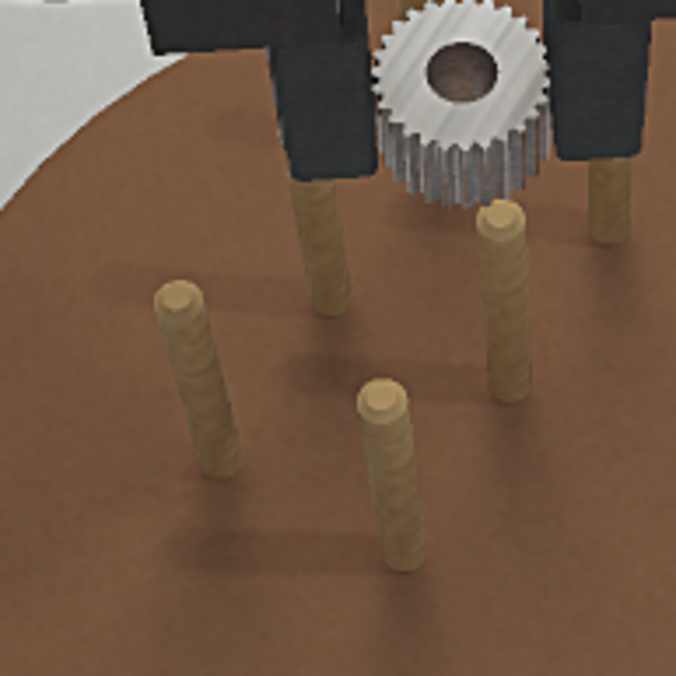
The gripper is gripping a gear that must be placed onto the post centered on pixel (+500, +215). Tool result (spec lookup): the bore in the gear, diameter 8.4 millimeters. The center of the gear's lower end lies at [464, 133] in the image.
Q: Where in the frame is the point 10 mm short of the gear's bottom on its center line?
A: [462, 89]
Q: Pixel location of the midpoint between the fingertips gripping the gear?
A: [461, 100]
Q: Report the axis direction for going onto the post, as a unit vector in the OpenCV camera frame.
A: [0.00, 0.49, 0.87]
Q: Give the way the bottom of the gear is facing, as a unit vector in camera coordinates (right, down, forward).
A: [-0.03, 0.45, 0.89]
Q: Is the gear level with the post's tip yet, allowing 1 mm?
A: No
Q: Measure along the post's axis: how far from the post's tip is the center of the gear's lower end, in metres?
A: 0.039 m
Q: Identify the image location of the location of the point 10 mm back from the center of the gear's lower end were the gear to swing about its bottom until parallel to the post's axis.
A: [461, 86]
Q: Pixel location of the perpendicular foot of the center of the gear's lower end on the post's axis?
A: [490, 49]
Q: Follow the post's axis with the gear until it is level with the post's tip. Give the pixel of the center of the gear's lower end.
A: [477, 294]
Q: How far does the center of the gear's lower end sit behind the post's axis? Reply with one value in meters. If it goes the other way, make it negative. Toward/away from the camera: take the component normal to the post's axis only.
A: -0.012
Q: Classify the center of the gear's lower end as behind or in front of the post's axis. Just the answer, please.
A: In front
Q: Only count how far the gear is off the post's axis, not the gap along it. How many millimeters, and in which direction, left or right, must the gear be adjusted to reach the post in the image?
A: 4 mm, right
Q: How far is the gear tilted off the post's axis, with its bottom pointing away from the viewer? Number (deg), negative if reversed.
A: 3
